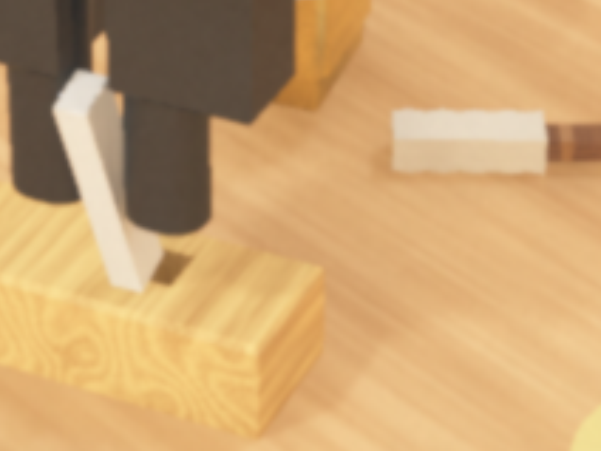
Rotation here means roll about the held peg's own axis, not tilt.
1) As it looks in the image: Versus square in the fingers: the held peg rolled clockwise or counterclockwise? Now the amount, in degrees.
0 degrees
